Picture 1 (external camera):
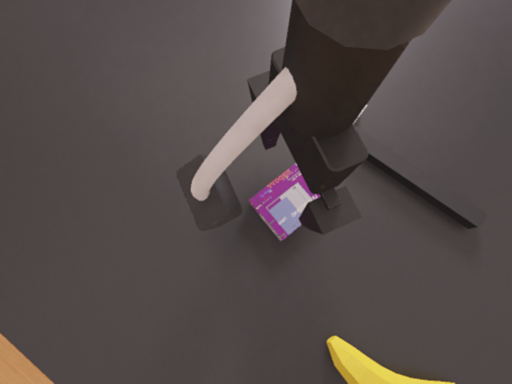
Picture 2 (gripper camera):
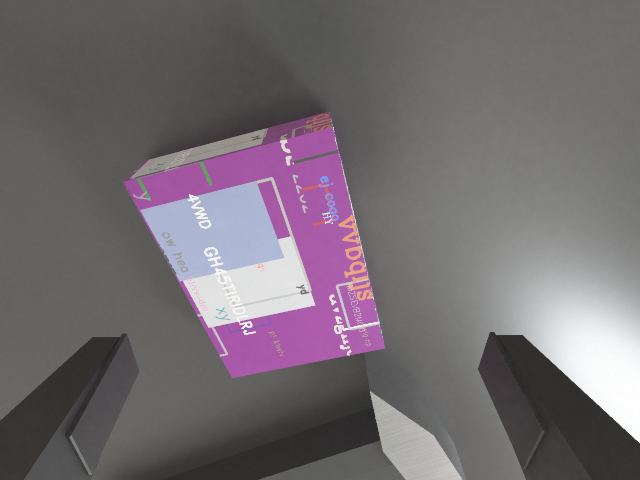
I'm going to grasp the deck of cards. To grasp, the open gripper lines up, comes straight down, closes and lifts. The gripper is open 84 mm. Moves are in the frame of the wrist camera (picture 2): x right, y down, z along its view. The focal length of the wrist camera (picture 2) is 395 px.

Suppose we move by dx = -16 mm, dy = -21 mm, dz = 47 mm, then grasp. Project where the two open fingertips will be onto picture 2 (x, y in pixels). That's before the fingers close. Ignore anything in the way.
(150, 257) and (386, 257)

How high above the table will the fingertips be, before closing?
8 mm

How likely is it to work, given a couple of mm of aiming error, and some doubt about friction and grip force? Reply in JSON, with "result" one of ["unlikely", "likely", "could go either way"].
{"result": "likely"}

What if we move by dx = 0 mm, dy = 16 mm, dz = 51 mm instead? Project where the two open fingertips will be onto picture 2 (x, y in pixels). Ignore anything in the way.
(199, 357) and (426, 356)

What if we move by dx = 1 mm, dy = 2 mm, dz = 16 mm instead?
(164, 342) and (464, 340)
